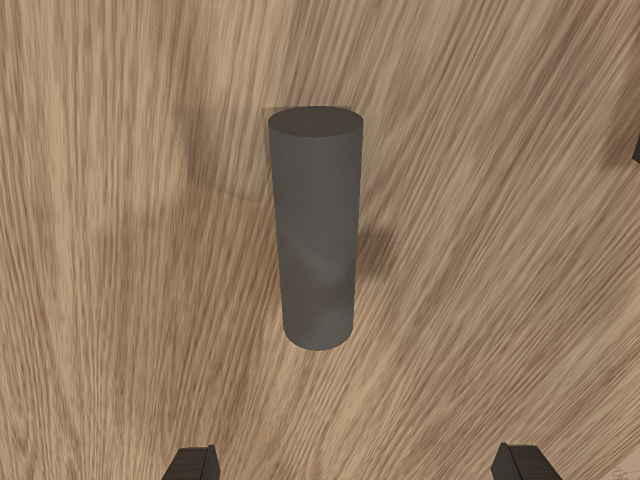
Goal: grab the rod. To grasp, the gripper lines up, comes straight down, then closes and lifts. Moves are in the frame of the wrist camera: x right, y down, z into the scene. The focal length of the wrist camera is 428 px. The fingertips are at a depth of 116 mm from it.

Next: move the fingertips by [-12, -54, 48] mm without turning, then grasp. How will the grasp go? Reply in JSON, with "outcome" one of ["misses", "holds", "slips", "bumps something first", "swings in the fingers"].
{"outcome": "misses"}

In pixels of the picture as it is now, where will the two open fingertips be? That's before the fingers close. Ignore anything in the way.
[216, 251] and [412, 250]
